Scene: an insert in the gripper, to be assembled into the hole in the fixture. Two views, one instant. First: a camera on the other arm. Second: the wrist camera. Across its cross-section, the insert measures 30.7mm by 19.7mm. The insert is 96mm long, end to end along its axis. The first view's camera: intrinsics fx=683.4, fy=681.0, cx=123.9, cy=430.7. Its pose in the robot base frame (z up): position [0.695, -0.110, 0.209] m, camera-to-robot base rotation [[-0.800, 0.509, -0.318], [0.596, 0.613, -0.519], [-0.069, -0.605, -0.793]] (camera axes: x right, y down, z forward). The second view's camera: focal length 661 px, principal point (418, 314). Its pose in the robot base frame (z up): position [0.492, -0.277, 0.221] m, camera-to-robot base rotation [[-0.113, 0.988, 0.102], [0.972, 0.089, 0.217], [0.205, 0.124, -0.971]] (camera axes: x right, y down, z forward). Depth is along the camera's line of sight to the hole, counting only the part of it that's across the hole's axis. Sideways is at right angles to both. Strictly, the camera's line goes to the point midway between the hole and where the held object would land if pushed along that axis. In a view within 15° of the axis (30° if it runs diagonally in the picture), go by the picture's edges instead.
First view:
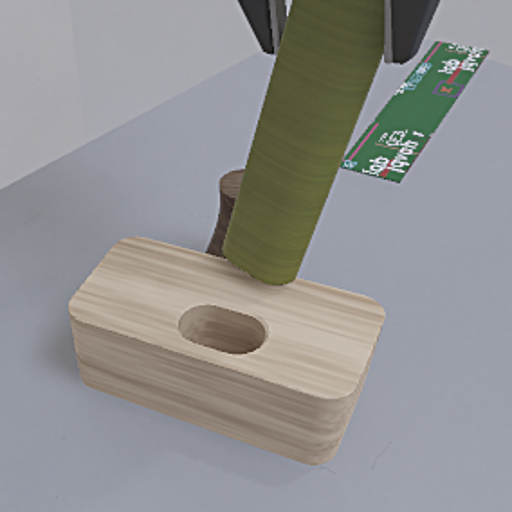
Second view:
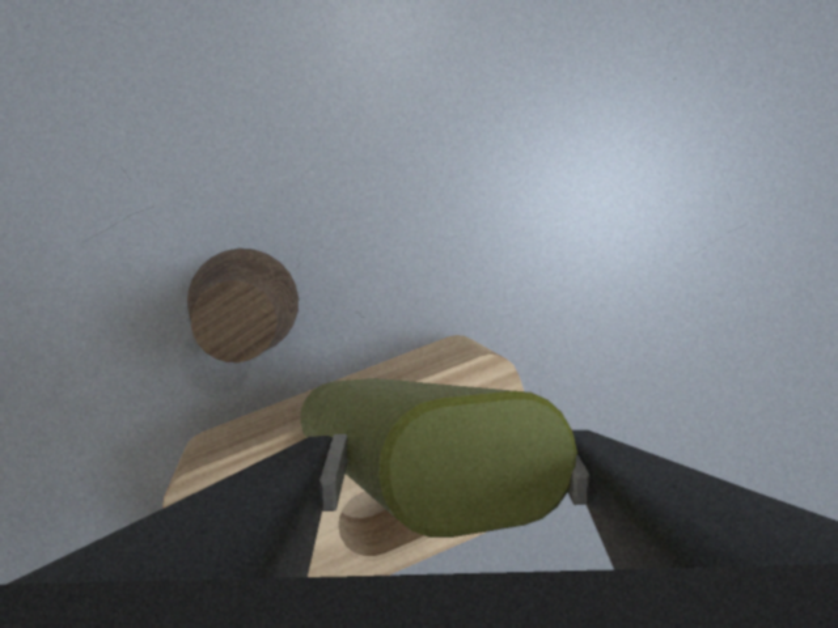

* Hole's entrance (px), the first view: (221, 326)
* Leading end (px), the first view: (258, 264)
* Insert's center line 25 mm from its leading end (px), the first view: (278, 204)
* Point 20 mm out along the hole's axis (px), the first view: (224, 282)
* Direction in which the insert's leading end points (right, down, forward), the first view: [-0.13, 0.65, 0.75]
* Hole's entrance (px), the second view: (391, 517)
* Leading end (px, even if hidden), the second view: (354, 414)
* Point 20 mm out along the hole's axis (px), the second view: (403, 548)
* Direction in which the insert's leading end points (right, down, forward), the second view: [-0.29, 0.07, 0.95]
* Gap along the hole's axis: 0.25 cm
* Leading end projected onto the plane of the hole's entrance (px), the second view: (353, 412)
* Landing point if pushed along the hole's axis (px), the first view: (257, 269)
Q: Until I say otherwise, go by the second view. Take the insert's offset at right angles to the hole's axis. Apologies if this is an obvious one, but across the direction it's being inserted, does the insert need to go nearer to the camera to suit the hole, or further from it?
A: further
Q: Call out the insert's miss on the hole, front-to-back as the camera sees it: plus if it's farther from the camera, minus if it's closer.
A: -34.0 mm
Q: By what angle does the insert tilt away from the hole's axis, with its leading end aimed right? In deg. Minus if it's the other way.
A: -9
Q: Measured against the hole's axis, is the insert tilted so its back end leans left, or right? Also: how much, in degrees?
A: 9° right
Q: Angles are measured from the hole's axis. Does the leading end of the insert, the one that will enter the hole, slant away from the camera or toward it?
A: away
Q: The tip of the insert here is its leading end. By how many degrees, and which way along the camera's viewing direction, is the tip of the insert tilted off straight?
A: 9° away from the camera
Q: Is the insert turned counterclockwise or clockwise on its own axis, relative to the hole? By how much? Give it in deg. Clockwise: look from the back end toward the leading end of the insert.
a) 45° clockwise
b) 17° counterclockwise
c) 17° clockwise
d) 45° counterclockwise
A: c
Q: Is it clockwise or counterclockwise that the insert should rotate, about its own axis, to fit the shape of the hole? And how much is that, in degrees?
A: 17° counterclockwise
